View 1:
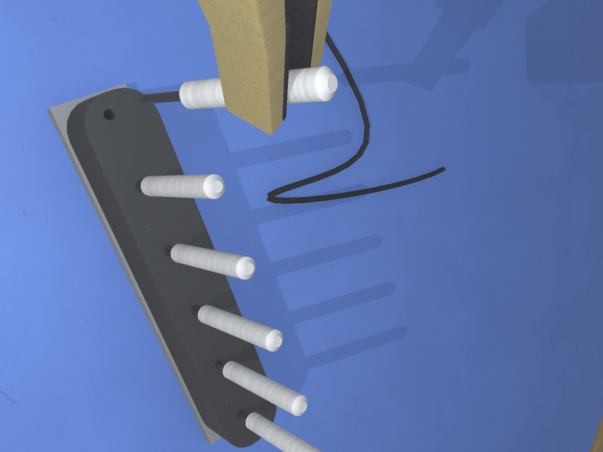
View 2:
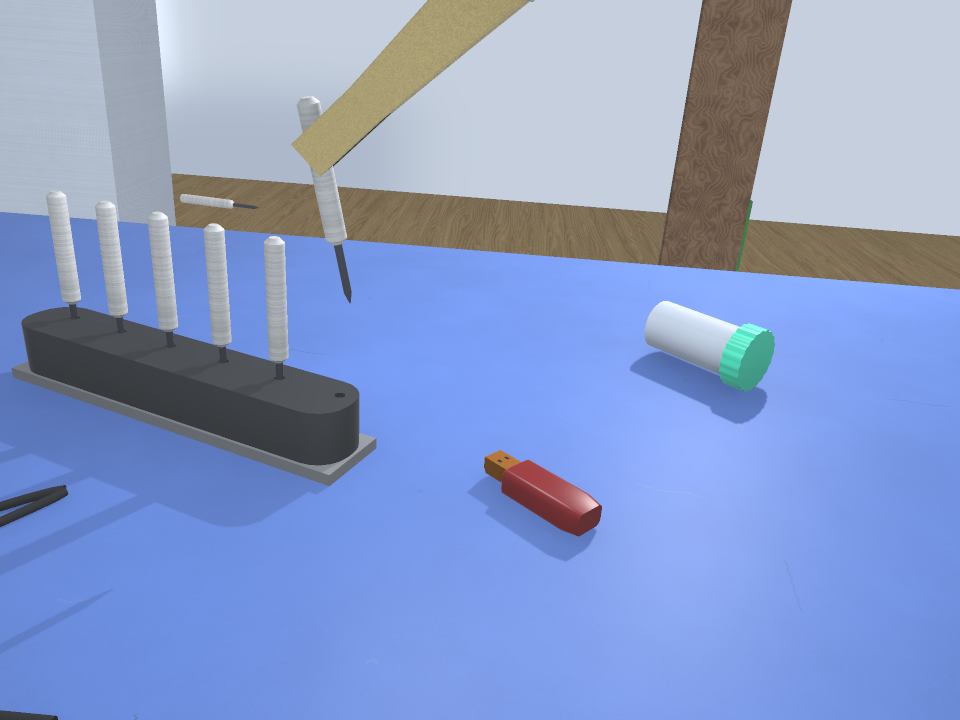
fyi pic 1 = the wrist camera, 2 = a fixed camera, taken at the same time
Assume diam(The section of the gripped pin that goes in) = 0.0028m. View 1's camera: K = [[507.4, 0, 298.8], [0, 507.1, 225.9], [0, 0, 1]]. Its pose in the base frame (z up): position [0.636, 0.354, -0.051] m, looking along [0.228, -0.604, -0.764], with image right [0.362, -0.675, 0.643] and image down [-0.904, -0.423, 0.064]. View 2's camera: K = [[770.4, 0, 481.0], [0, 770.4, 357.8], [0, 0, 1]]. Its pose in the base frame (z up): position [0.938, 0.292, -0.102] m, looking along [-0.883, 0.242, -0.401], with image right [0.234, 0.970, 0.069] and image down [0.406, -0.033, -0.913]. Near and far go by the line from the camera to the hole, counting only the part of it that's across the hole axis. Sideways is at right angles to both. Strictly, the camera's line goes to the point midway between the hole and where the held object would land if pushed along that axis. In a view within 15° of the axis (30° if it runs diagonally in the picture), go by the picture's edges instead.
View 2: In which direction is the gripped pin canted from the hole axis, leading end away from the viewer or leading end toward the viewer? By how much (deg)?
3 degrees away

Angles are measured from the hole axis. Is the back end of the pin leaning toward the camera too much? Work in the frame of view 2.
Yes
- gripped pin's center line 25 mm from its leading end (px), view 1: (193, 94)

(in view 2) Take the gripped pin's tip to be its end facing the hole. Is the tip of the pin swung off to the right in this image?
Yes.

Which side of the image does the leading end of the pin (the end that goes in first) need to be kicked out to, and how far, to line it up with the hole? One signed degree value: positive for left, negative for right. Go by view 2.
11°
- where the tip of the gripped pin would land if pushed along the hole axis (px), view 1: (97, 112)
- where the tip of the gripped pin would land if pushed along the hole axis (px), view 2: (350, 392)
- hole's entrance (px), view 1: (109, 114)
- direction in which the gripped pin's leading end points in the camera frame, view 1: [-0.77, -0.11, 0.62]

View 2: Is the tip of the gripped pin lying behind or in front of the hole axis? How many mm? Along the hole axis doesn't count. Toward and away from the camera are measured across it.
1.9 mm behind

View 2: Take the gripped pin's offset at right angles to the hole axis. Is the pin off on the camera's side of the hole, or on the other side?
the other side
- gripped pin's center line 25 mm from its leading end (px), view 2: (335, 234)
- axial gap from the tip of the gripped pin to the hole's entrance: 34.5 mm
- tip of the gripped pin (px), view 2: (350, 303)
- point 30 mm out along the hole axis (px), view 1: (145, 104)

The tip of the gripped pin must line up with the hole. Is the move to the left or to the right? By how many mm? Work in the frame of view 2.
3.6 mm left
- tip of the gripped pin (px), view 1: (137, 99)
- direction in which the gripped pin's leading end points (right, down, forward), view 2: [0.11, 0.87, 0.48]
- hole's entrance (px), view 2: (339, 395)
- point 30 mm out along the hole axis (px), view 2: (339, 317)

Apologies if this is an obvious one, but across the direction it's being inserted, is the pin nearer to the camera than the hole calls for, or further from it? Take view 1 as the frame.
nearer

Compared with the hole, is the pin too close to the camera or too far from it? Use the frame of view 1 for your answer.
Too close
